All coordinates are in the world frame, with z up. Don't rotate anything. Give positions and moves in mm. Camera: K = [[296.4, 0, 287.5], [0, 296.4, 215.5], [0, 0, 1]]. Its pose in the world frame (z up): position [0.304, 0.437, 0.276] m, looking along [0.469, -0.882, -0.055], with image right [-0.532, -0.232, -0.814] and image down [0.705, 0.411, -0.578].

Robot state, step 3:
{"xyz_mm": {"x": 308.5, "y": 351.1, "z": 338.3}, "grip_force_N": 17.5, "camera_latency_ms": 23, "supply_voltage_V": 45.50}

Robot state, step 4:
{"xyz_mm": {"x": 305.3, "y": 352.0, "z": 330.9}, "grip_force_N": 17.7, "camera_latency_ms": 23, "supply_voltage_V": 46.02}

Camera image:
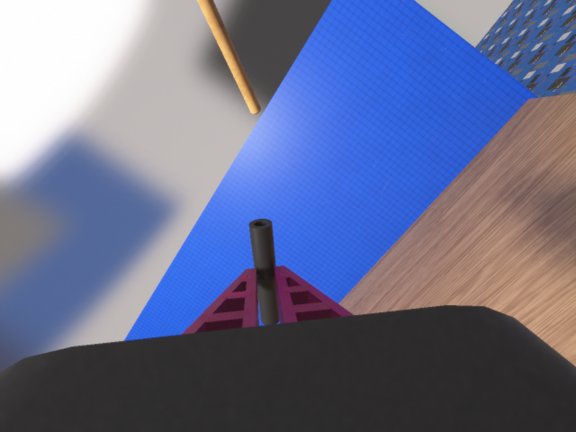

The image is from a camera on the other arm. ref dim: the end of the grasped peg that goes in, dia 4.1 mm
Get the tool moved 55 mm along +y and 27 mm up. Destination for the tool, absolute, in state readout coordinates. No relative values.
{"x": 305.3, "y": 407.0, "z": 357.9}

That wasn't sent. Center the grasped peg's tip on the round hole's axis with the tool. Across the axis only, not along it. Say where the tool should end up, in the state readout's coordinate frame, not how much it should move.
{"x": 305.4, "y": 359.8, "z": 331.1}

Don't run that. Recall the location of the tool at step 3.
{"x": 308.5, "y": 351.1, "z": 338.3}
